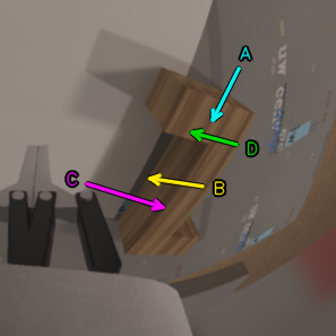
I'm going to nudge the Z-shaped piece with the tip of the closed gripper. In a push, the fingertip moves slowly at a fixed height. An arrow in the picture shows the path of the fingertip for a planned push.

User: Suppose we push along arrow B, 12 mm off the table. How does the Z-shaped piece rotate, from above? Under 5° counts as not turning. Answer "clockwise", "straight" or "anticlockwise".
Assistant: clockwise
